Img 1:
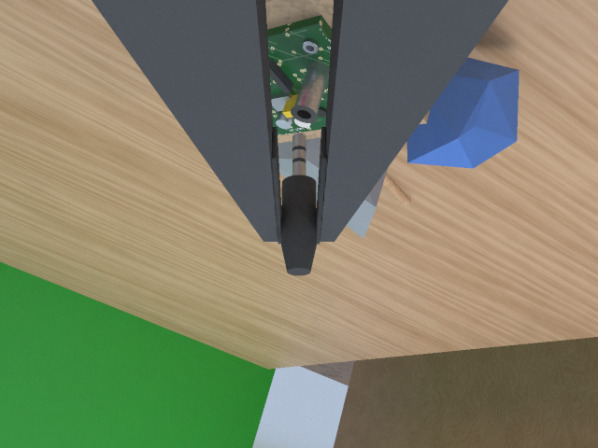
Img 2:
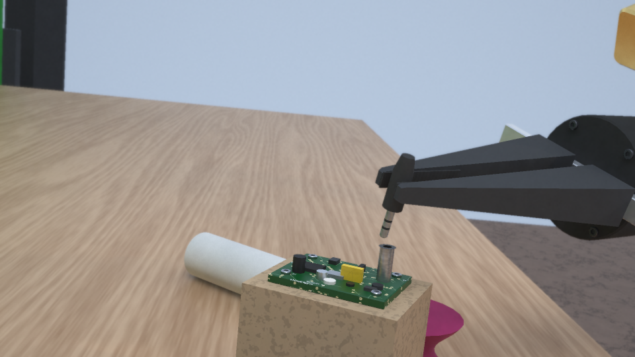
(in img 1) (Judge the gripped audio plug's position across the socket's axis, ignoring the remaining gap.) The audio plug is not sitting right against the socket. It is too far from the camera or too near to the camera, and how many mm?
Too far from the camera, by 3.0 mm.

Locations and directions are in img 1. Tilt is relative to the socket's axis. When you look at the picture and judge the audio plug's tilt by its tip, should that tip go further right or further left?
The tip should go further right.

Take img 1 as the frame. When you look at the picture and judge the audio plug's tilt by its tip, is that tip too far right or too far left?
The tip is too far left.

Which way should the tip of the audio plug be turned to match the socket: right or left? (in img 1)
Right
